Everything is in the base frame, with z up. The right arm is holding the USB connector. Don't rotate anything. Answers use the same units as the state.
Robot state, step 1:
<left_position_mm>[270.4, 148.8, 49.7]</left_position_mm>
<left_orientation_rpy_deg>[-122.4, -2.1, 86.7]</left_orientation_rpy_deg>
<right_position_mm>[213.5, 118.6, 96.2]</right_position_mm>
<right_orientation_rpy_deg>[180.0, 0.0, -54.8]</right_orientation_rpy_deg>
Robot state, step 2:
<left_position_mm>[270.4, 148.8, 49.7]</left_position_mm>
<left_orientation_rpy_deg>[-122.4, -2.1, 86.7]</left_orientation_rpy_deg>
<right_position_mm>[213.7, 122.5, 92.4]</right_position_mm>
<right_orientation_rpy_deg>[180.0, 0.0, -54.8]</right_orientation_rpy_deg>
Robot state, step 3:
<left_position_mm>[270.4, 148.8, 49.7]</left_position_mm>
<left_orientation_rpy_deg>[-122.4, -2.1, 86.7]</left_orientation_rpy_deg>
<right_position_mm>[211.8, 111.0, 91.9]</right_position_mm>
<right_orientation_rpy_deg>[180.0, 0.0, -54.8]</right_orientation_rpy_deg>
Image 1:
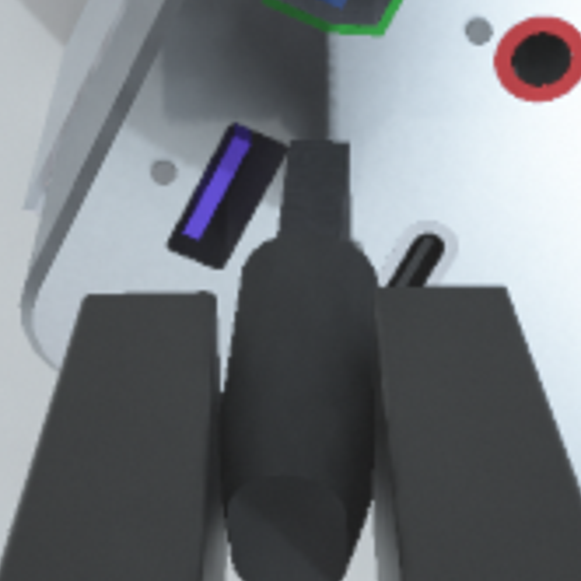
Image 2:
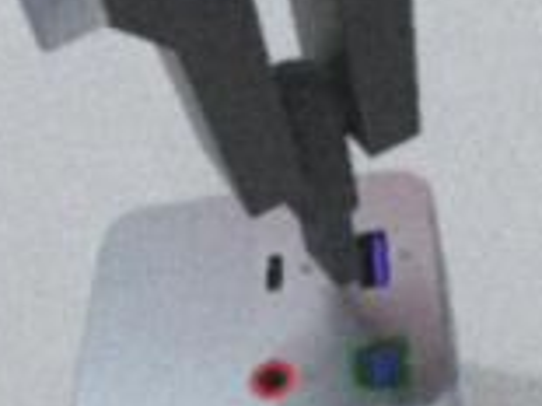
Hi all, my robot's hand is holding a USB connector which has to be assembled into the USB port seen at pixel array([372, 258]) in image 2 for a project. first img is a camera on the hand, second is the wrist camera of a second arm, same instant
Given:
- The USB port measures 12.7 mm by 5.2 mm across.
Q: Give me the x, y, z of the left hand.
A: [270.4, 148.8, 49.7]

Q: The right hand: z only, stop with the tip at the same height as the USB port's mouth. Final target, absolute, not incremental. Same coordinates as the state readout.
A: [211.8, 111.0, 86.0]

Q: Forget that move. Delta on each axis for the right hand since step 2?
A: [-1.9, -11.5, -0.5]

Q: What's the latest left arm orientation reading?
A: [-122.4, -2.1, 86.7]
